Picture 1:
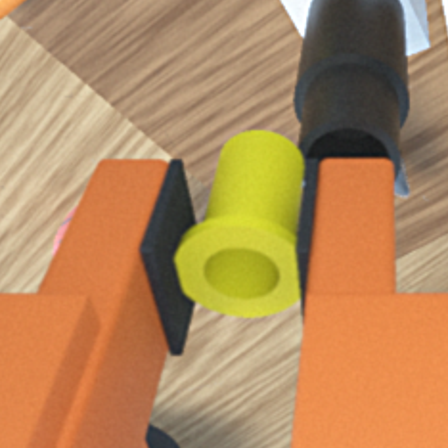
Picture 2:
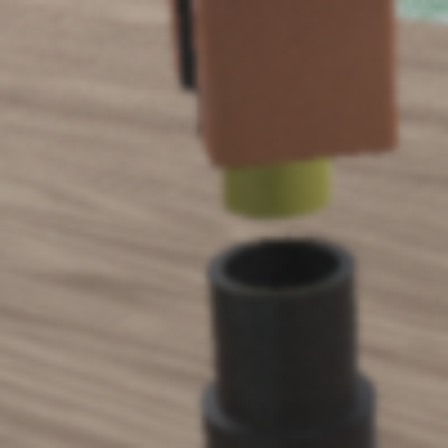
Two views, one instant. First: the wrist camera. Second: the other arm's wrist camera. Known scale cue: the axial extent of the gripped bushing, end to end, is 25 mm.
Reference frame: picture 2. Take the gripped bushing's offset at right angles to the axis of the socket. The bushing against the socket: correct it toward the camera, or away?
toward the camera

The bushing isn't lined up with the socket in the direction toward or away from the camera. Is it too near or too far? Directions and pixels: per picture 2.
Too far

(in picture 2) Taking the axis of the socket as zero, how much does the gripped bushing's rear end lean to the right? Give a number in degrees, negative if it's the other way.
0
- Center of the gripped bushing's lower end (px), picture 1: (261, 164)
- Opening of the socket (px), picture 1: (348, 162)
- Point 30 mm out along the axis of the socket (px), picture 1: (340, 297)
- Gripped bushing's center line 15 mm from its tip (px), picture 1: (250, 226)
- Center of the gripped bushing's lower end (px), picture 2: (277, 199)
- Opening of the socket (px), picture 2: (281, 265)
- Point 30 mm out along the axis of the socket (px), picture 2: (270, 21)
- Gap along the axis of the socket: 2.9 mm
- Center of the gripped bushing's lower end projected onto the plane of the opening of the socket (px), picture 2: (278, 220)
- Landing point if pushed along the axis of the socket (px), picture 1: (264, 153)
